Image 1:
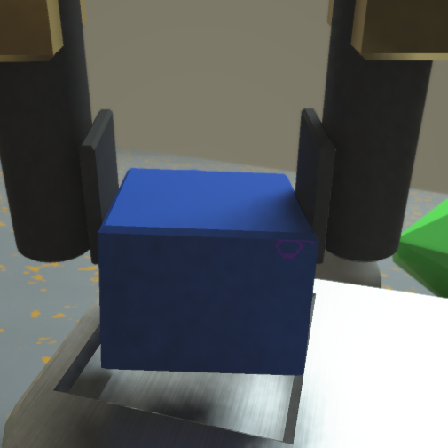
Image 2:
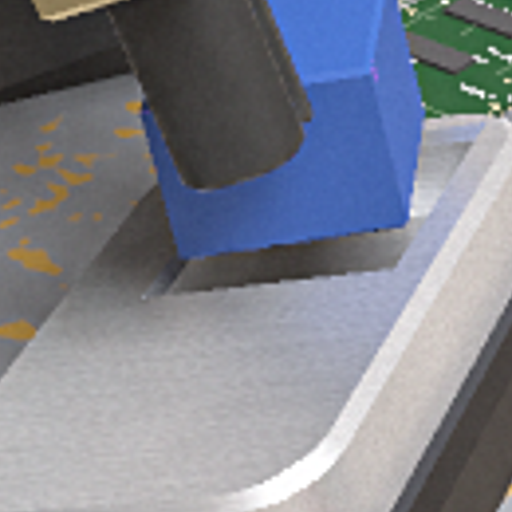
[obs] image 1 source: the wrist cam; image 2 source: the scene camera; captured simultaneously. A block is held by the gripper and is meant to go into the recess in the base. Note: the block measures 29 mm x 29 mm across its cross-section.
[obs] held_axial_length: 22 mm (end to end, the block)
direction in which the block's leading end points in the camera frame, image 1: [-0.04, 0.95, 0.32]
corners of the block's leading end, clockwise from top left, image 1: x=131, y=280, x=274, y=285, x=296, y=375, x=107, y=369
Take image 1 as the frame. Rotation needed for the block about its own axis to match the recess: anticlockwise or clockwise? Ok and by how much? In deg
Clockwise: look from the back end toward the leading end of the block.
15.1 deg clockwise
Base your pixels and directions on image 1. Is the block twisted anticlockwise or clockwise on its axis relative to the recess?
anticlockwise
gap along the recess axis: 3.2 mm
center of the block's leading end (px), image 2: x=307, y=189
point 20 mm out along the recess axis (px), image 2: x=263, y=72
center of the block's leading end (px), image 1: x=202, y=321
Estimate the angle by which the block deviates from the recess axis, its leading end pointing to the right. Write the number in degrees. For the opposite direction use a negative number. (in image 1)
-1.9
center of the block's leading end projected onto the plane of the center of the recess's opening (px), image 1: x=202, y=336
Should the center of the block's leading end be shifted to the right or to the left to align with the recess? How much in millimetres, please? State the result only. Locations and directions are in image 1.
0.3 mm left
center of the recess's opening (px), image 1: x=200, y=336
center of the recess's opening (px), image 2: x=316, y=209
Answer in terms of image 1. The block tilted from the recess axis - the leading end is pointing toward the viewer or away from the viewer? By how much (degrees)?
6.5 deg toward
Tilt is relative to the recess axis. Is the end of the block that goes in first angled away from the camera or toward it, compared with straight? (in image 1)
toward
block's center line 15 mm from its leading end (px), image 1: x=206, y=239
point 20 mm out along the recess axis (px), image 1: x=200, y=233
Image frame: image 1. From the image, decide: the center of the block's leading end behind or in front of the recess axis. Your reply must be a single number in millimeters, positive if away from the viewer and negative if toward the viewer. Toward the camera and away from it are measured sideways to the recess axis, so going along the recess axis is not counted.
-0.1
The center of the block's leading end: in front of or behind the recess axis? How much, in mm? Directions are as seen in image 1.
0.1 mm in front
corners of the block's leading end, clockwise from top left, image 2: x=217, y=153, x=419, y=122, x=403, y=227, x=188, y=259
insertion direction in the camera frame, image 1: [0.00, 0.91, 0.42]
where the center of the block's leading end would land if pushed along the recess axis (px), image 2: x=315, y=210
